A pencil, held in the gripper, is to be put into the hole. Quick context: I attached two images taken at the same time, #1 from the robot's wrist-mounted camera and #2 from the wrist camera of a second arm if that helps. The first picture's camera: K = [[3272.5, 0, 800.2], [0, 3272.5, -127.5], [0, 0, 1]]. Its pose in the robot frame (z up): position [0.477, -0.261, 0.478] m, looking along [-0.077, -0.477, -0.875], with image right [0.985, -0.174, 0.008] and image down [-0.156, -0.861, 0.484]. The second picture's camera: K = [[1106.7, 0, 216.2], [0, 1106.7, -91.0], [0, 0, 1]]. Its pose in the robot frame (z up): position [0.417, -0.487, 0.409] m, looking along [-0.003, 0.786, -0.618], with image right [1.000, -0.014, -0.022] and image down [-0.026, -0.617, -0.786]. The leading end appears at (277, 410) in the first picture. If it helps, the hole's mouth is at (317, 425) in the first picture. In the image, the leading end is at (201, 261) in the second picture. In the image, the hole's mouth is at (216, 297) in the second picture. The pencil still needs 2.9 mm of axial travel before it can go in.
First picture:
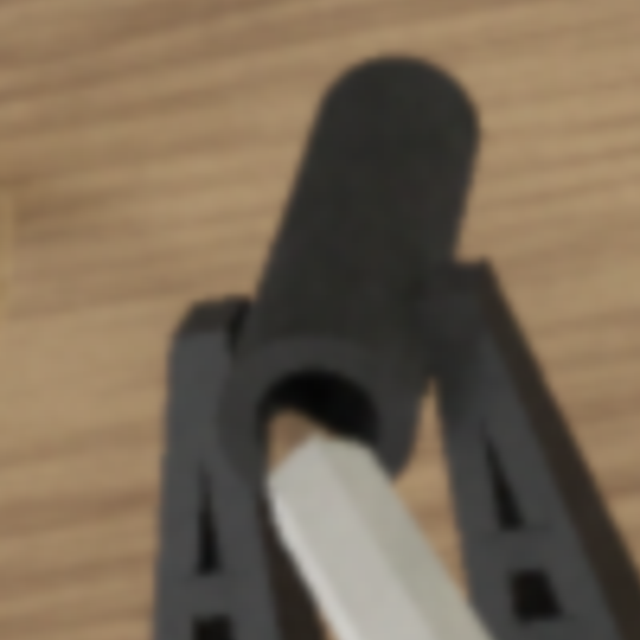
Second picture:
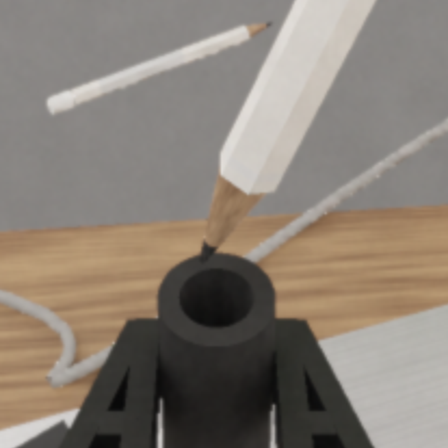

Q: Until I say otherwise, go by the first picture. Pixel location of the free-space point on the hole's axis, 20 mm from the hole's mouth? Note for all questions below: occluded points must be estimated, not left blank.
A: (277, 568)
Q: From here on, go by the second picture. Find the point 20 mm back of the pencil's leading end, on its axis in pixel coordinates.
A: (261, 144)
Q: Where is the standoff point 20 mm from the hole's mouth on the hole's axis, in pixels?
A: (216, 177)
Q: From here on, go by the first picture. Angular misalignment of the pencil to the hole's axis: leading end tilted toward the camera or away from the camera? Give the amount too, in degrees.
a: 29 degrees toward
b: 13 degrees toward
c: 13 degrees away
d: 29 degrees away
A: c
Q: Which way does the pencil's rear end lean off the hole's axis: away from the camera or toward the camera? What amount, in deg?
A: Toward, 13 degrees
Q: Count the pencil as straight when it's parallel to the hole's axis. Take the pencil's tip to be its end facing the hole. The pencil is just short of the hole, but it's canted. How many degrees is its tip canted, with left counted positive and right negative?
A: +18°
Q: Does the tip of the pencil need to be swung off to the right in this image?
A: Yes.
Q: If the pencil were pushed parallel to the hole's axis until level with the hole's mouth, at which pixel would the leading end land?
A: (282, 391)
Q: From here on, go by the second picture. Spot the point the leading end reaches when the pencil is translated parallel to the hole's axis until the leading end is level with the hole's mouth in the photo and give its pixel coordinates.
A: (201, 277)
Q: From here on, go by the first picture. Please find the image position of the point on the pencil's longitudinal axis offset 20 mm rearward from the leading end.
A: (339, 515)
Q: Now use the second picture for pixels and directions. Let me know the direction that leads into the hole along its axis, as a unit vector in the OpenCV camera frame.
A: [0.00, 0.88, 0.48]
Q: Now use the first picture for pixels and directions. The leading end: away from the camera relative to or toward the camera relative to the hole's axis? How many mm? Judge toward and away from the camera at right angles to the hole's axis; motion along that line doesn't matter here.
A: Toward, 2.0 mm
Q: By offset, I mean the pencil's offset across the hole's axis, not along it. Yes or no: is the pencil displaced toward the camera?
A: Yes
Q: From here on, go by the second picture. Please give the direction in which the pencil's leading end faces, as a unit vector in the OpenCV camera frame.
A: [-0.37, 0.84, 0.40]
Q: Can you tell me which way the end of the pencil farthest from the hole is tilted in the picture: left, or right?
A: Right
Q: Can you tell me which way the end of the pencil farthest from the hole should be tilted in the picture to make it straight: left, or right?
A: Left
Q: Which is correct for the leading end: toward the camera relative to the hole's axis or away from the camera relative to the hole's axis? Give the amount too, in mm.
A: Away, 3.2 mm
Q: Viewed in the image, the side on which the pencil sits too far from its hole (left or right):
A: Left
